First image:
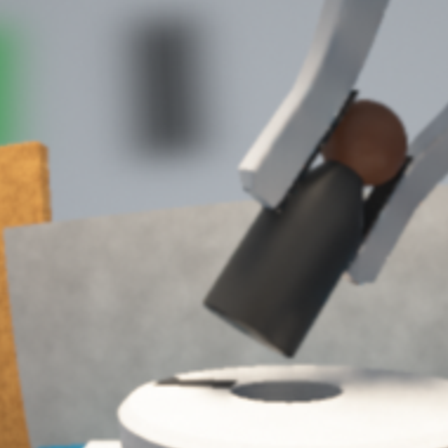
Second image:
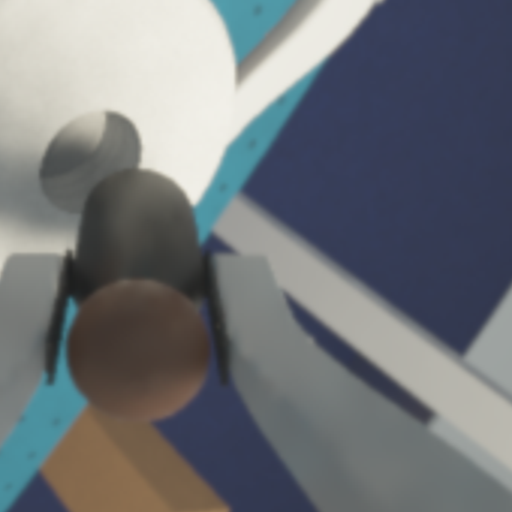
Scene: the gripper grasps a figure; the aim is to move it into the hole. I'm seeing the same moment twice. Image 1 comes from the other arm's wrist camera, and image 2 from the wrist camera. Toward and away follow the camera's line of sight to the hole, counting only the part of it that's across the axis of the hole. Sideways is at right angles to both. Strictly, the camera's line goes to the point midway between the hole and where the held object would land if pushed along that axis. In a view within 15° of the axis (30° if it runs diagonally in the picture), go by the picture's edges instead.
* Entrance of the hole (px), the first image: (286, 391)
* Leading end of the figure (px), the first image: (246, 332)
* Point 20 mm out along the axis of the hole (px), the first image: (287, 262)
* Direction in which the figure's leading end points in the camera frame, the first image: [-0.51, 0.84, -0.17]
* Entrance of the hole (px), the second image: (92, 163)
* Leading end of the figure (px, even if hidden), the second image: (138, 220)
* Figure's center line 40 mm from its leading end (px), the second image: (137, 361)
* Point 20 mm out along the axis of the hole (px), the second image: (162, 228)
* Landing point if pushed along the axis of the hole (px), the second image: (109, 193)
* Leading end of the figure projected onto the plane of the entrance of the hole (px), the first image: (246, 387)
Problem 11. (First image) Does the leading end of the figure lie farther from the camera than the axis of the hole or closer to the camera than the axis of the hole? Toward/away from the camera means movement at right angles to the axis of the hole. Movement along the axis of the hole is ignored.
Farther
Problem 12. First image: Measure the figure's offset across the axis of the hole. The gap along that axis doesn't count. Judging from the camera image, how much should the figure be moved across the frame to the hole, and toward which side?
6.3 mm toward the right
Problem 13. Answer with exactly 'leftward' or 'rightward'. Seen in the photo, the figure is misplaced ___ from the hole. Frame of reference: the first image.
leftward
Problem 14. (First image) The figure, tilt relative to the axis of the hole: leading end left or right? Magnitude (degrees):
Left, 31.4 degrees
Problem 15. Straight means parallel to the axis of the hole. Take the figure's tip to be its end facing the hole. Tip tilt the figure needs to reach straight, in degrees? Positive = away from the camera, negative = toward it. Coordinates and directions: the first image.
+11.0°
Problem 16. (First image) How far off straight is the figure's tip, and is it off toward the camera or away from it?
11.0°, toward the camera
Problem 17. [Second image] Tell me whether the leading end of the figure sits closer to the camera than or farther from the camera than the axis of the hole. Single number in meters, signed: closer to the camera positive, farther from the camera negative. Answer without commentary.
-0.0068
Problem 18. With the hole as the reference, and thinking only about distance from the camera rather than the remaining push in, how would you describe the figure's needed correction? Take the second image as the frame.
Closer to the camera
